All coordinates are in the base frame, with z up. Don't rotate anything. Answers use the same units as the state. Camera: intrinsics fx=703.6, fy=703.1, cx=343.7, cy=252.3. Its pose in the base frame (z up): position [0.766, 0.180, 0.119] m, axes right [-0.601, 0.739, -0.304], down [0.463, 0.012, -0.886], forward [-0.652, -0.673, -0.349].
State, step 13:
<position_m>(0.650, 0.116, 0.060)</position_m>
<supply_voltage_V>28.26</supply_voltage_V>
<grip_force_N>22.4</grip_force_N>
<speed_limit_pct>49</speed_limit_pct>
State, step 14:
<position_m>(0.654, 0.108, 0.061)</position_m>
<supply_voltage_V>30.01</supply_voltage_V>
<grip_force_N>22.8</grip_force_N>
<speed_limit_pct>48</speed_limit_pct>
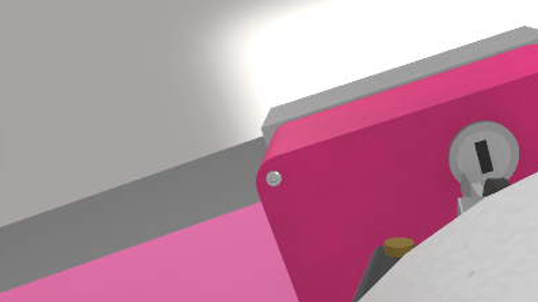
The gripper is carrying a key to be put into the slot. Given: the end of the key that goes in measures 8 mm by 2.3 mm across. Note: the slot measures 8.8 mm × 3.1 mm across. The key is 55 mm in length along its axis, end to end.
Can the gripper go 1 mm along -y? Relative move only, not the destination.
(0.000, -0.001, 0.000)
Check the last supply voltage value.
30.01 V
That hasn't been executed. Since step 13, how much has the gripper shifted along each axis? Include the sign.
(0.004, -0.008, 0.001)
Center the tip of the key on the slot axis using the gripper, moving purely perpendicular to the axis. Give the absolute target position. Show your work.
Now at (0.654, 0.108, 0.061)
Move by (-0.004, 0.005, 0.005)
x: 0.654 - 0.004 = 0.650
y: 0.108 + 0.005 = 0.113
z: 0.061 + 0.005 = 0.066
So: (0.650, 0.113, 0.066)
